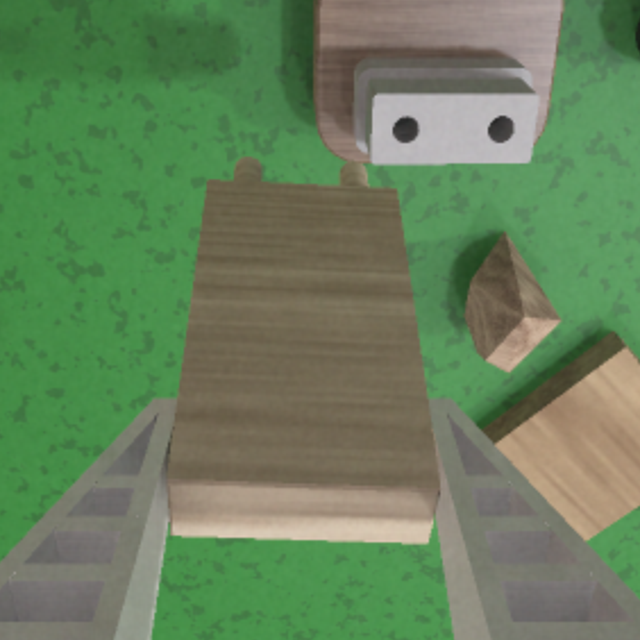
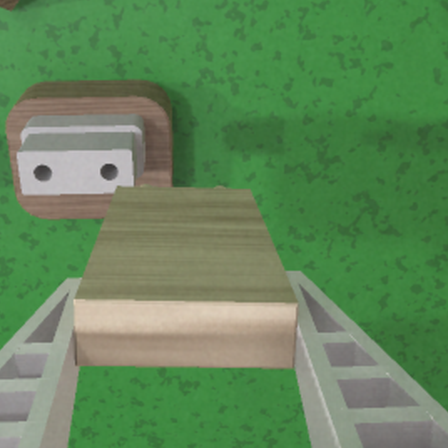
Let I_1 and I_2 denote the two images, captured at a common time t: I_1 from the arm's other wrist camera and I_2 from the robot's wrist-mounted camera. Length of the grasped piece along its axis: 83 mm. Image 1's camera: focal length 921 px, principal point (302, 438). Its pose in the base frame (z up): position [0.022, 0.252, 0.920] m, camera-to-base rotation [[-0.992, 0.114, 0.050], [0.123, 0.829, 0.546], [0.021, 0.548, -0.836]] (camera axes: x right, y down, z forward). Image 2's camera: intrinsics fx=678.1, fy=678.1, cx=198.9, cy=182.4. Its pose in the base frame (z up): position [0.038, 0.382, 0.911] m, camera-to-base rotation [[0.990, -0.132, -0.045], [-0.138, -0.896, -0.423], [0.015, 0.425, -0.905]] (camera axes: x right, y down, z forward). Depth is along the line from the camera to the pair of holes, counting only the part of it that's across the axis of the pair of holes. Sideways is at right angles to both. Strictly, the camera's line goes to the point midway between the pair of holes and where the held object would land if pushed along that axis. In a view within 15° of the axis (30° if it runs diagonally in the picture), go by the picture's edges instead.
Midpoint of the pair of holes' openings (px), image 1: (453, 129)
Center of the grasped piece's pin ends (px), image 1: (300, 170)
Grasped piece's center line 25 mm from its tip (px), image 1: (301, 245)
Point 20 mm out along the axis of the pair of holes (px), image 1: (470, 158)
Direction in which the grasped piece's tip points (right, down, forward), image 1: [0.00, -0.71, 0.71]
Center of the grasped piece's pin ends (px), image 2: (182, 193)
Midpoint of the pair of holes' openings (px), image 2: (76, 172)
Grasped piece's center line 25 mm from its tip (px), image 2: (183, 220)
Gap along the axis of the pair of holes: 20 mm
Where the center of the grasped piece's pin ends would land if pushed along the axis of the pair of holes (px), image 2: (183, 164)
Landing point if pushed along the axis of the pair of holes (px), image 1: (298, 140)
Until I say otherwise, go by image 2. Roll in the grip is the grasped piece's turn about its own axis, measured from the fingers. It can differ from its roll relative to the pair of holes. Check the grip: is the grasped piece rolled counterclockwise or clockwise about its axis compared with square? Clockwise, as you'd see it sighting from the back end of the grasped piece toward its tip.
Clockwise
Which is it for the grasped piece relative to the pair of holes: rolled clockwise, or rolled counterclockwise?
Clockwise
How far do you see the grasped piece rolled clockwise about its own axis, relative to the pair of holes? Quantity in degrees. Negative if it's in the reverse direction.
3
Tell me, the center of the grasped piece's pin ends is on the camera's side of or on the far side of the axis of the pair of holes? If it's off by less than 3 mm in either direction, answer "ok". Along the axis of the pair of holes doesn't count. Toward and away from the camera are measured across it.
Camera's side
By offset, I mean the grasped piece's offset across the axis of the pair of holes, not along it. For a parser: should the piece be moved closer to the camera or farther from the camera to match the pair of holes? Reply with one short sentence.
It should be moved farther from the camera.
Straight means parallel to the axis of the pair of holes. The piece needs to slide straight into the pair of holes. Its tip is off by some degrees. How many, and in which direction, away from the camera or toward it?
12 degrees, away from the camera.
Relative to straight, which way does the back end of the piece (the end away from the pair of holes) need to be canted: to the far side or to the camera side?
Far side
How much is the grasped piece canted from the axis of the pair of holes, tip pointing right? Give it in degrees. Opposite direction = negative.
2
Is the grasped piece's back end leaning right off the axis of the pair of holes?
No
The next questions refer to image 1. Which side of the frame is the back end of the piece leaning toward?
Left
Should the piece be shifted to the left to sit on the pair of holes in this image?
No
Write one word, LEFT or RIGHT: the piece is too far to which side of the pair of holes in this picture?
LEFT
